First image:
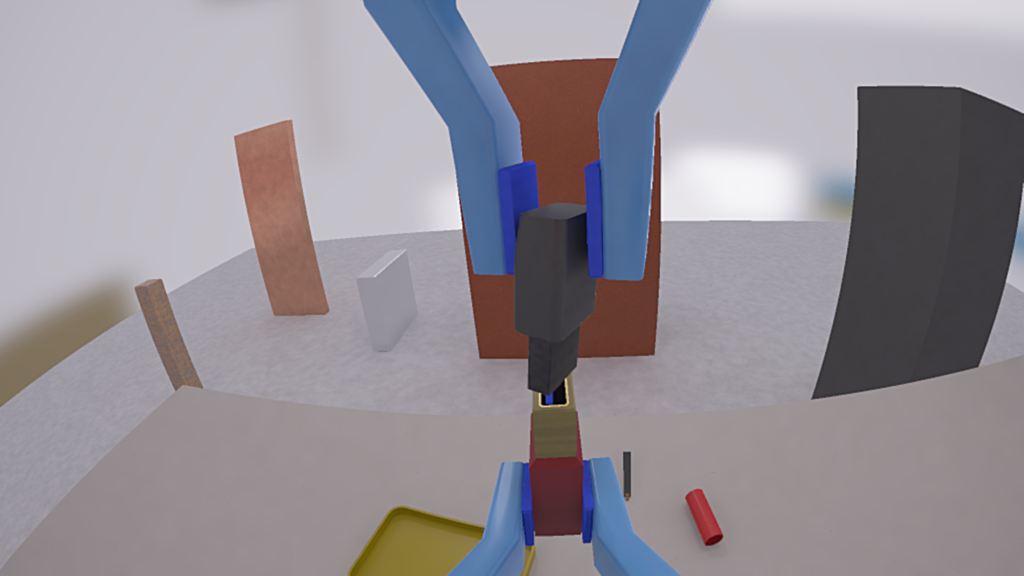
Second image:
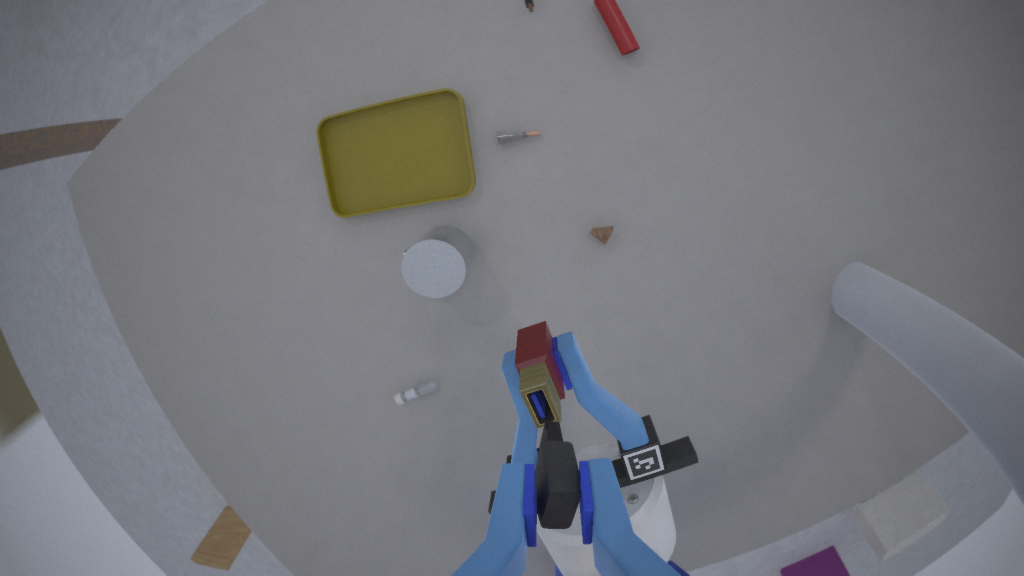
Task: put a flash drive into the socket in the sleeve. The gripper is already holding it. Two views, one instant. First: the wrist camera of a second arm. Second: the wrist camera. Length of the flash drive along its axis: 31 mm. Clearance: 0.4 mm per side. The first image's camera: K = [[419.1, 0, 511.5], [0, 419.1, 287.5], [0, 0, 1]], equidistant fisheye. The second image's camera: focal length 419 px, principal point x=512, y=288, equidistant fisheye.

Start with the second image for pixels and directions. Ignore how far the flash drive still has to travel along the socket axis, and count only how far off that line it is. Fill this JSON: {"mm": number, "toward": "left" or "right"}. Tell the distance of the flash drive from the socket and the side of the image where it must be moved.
{"mm": 2.2, "toward": "left"}
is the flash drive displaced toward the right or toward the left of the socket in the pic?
toward the right
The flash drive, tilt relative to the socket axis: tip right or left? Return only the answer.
Left
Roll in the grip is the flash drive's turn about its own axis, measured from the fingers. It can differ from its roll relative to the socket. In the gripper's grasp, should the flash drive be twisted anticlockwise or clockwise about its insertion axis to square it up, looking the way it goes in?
Anticlockwise
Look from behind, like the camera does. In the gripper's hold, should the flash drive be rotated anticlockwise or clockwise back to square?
It should be rotated anticlockwise by 13 degrees.
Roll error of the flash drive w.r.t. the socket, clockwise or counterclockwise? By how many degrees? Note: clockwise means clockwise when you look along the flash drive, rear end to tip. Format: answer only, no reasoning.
Clockwise, 29°
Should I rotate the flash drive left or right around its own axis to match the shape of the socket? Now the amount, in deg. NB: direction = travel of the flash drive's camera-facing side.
Left, 29°
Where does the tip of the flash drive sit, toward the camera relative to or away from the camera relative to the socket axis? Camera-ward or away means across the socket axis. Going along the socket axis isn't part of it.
Away
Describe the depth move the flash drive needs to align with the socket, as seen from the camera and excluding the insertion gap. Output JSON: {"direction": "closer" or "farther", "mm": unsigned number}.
{"direction": "closer", "mm": 6.3}
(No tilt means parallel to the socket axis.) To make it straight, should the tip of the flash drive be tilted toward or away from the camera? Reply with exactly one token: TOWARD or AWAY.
TOWARD
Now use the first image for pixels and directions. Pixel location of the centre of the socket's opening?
x=553, y=387
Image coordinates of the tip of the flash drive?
x=553, y=377
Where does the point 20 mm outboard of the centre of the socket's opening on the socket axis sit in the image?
x=548, y=300
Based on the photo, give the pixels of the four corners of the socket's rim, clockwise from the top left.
x=540, y=371, x=564, y=369, x=567, y=404, x=540, y=406
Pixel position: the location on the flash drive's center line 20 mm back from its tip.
x=558, y=277
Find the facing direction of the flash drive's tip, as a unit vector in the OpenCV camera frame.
[0.00, 0.93, 0.36]
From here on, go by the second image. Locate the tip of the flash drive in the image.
x=548, y=436
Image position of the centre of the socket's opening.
x=540, y=407
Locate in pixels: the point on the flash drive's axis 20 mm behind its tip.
x=555, y=480
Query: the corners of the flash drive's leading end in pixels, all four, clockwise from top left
x=544, y=420, x=559, y=421, x=552, y=451, x=538, y=450
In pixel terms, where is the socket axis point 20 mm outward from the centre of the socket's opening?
x=541, y=449
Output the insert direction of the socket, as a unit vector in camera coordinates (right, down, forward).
[0.05, -0.34, 0.94]
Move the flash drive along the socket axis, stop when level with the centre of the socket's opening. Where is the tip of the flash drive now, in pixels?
x=548, y=422
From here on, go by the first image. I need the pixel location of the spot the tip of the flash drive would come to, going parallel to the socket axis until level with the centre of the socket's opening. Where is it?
x=554, y=406
